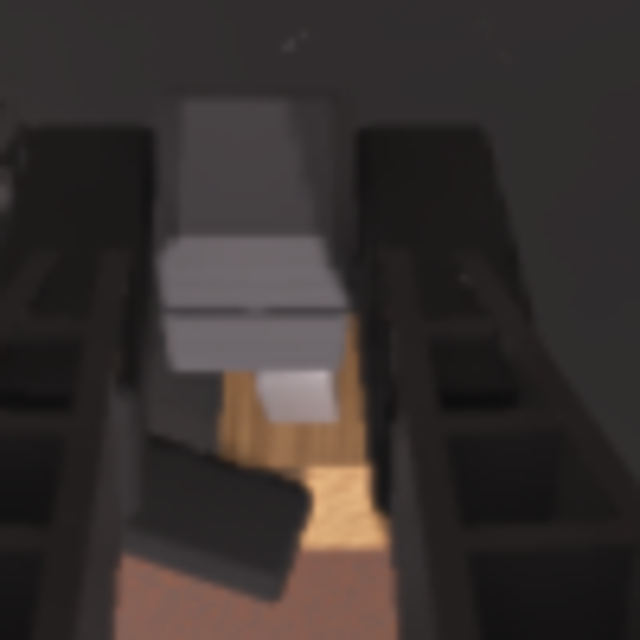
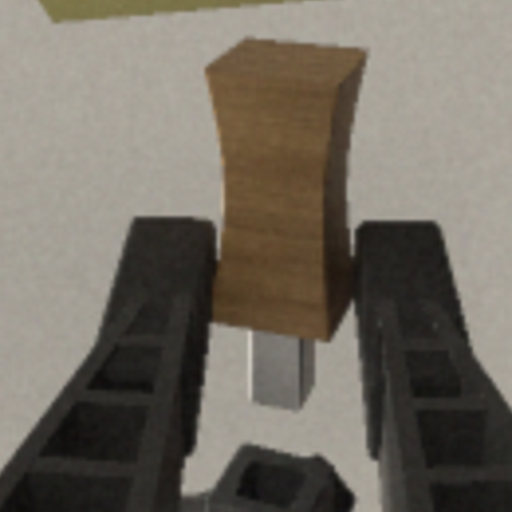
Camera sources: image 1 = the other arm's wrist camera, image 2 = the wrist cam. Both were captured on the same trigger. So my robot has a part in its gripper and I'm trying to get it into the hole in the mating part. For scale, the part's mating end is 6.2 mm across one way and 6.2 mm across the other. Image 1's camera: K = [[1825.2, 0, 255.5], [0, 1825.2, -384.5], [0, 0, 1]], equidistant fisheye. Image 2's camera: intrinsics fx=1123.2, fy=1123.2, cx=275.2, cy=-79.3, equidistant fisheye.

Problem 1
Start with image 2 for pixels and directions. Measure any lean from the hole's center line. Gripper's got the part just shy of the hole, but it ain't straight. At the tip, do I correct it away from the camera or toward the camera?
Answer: Away
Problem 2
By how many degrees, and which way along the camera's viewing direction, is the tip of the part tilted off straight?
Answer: 5° toward the camera
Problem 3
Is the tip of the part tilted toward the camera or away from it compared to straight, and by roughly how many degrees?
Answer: Toward the camera, 5°
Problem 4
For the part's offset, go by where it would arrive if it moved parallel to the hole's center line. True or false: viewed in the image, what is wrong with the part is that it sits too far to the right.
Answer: True
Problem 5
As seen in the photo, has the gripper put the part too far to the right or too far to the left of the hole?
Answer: It has put it too far to the right.
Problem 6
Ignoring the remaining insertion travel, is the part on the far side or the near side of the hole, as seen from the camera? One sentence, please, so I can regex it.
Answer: It is on the far side.
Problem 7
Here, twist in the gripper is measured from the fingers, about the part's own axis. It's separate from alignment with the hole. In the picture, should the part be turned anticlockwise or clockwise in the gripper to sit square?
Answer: anticlockwise
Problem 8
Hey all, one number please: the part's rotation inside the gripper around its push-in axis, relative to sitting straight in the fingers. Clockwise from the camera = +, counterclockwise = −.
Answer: 17°
